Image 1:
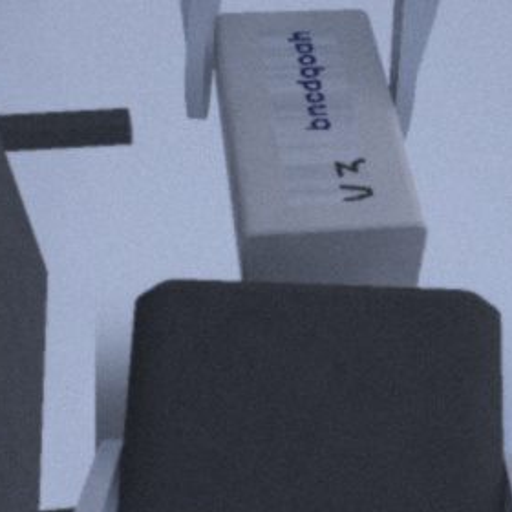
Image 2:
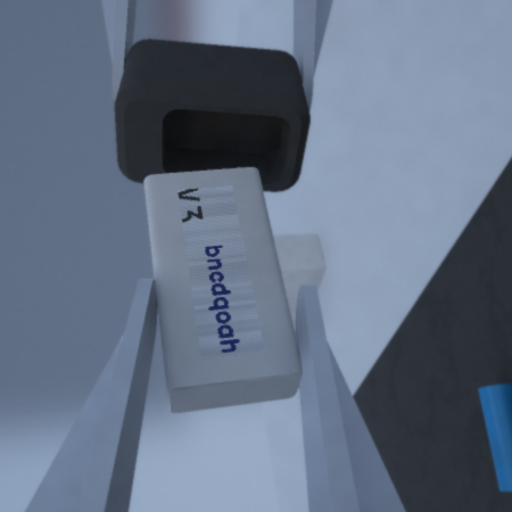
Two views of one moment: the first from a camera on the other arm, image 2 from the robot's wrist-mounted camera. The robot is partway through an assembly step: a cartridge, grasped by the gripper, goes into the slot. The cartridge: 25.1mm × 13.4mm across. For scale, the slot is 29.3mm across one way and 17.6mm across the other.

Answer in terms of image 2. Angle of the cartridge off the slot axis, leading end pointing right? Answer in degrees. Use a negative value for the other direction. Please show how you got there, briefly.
Leading end at (201, 189)
30 mm back along its center line: (220, 307)
If it were straight, that would be at (198, 278)
The difference has a component of 22.2 px right
At about 5.15 px/mm, that's 22.2 / 5.15 = 4.3 mm
Its rear end leans asin(4.3 / 30) = 8° that way, so its leading end points left
Final answer: -8

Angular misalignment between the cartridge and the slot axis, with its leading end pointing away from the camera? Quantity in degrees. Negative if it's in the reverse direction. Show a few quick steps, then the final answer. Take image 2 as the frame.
If it were straight, the cartridge would be seen about 33° from end-on
It's seen about 51° from end-on
Its rear end leans 51 - 33 = 18° away from the camera, so its leading end points towards the camera
Final answer: -18

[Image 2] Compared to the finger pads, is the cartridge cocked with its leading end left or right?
left

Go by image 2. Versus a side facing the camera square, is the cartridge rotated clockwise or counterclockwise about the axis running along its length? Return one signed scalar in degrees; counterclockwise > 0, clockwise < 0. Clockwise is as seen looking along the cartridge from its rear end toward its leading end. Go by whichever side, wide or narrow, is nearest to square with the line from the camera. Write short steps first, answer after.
Across its leading end, its midline runs from (145, 194) to (256, 185)
Square to the camera, that would run from (146, 198) to (256, 181)
So it's rolled about 7° clockwise
Final answer: -7

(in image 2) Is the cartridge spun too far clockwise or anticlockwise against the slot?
anticlockwise

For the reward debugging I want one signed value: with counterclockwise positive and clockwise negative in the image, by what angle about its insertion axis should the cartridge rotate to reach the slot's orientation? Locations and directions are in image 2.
-3°

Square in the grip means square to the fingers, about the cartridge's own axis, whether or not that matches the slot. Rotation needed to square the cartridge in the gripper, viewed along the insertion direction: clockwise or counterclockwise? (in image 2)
Counterclockwise

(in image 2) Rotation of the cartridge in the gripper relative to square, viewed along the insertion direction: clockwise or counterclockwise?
Clockwise

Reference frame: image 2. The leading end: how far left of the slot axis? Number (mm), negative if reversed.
5.4

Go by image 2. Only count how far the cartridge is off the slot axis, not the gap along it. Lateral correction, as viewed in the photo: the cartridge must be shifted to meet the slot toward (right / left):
Right

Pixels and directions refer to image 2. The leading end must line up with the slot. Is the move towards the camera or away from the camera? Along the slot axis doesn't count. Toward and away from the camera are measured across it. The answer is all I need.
towards

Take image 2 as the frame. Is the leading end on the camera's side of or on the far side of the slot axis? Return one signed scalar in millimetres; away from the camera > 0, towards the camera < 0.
4.6

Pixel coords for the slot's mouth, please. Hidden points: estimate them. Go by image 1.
(293, 318)

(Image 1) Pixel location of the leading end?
(334, 266)

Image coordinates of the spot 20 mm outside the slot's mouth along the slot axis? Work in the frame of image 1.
(299, 180)

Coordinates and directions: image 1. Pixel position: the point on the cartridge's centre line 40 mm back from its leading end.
(297, 82)

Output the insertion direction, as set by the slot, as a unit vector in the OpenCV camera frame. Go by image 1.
[-0.03, 0.97, -0.24]

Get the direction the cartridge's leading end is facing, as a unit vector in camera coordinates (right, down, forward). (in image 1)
[0.14, 0.85, -0.51]

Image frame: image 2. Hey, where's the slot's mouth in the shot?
(225, 148)

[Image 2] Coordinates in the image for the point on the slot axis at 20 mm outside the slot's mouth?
(226, 197)

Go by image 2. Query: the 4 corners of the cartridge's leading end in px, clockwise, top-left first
(143, 174), (259, 165), (253, 203), (147, 212)

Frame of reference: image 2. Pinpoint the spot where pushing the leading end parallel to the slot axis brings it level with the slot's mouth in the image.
(202, 165)

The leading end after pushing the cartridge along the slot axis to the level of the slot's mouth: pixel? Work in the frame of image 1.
(332, 335)

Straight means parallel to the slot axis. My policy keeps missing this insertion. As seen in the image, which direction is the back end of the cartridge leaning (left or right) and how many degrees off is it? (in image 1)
Left, 9 degrees

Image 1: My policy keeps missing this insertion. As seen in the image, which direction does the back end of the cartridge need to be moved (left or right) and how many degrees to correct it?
Right, 9 degrees

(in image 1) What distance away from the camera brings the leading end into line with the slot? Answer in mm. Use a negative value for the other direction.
-4.9

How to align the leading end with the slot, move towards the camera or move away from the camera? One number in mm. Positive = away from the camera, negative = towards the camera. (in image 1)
-4.9
